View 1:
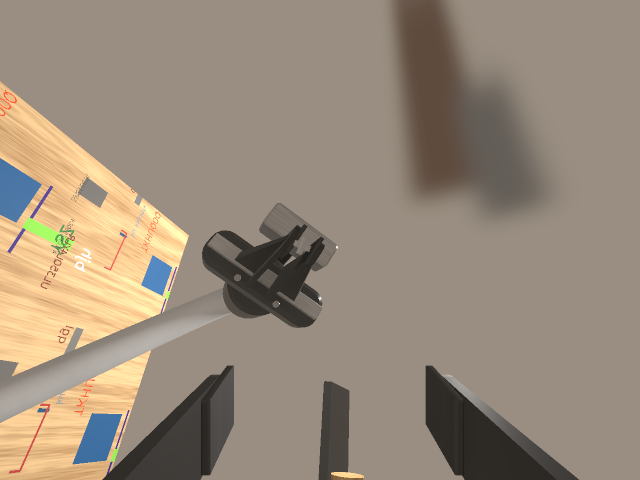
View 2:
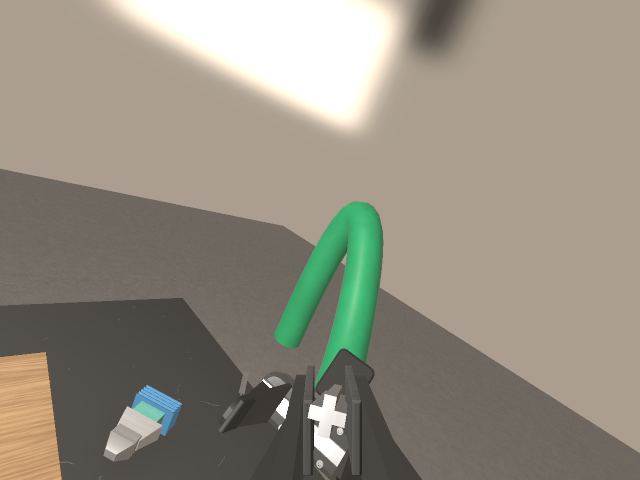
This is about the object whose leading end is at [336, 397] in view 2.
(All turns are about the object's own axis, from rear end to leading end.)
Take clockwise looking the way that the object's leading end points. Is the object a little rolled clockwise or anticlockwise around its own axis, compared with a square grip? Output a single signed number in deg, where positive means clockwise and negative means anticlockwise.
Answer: 13
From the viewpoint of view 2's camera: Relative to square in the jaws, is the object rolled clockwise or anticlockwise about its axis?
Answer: Clockwise
